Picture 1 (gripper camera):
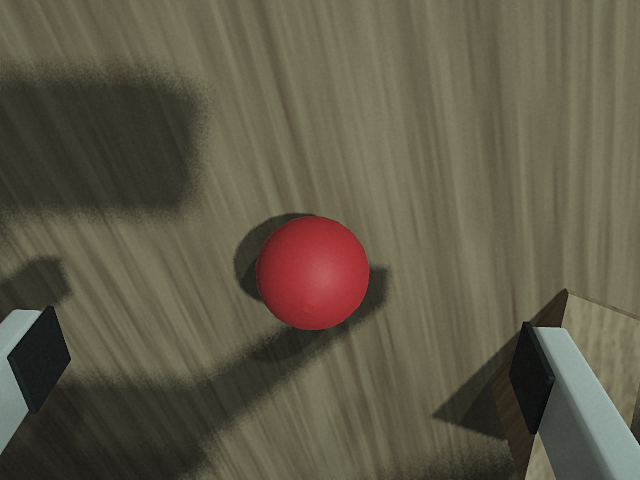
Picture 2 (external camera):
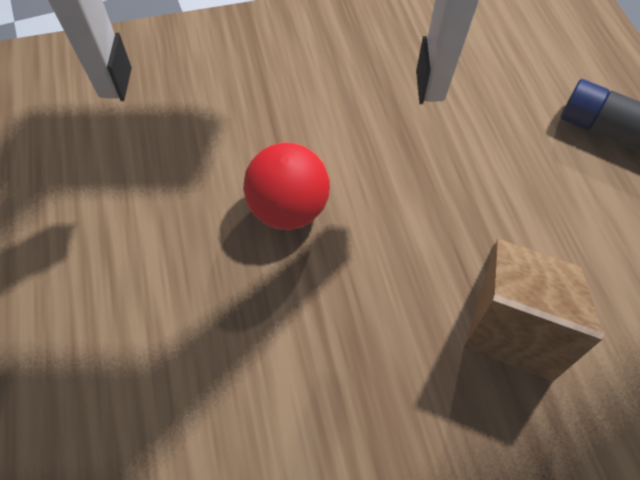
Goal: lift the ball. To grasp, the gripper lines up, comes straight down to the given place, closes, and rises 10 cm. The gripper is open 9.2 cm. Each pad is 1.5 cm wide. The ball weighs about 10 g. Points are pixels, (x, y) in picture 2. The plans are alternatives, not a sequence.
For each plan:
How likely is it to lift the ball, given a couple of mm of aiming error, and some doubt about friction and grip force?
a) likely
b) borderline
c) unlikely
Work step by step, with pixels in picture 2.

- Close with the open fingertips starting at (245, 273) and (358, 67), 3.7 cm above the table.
Way in: clear.
Between the pads: nothing. They close 0.6 cm short of it.
Answer: c

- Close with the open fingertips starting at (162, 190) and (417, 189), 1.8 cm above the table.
Way in: clear.
The fingers overlap it by 1.4 cm from their tips.
Width at the pads: 3.0 cm
Once gripped, the pads press on it about 10° from head-on.
Weight: about 10 g
Center of mass: (286, 186), 0.3 cm horizontally from the middle of where it's gripped
The pads can hold that.
Answer: a
